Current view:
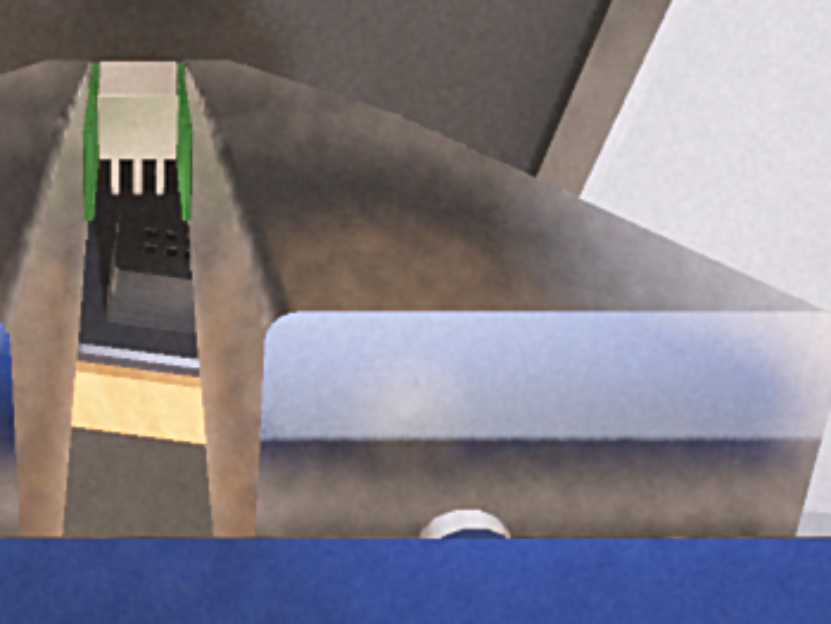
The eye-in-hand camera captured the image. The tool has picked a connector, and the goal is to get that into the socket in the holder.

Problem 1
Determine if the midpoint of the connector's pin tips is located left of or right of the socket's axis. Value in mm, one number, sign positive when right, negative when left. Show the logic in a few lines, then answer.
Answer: Tip at [137, 183], socket at [171, 243]
Gap along the axis ≈ 12.9 mm
Pushed straight in, it lands at [127, 238]
Its miss has a component of 44.5 px left
Scale that way ≈ 5.93 px/mm
Offset = 44.5 / 5.93 = 7.5 mm
So: -7.5
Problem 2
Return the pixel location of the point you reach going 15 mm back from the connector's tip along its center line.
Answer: [137, 112]
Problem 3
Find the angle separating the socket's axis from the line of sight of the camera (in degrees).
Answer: 44
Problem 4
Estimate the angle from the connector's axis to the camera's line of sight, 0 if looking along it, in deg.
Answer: 45
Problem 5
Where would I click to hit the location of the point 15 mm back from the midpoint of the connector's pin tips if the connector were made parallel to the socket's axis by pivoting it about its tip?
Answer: [151, 111]
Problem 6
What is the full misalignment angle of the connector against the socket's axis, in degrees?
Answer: 8
